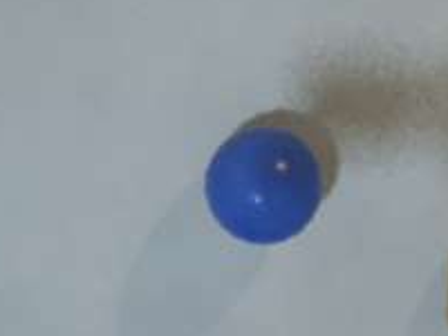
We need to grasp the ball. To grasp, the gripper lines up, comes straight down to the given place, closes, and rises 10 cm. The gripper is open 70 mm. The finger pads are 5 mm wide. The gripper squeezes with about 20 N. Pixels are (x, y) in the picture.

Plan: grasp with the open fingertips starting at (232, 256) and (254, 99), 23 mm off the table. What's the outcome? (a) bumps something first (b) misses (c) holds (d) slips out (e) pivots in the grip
c
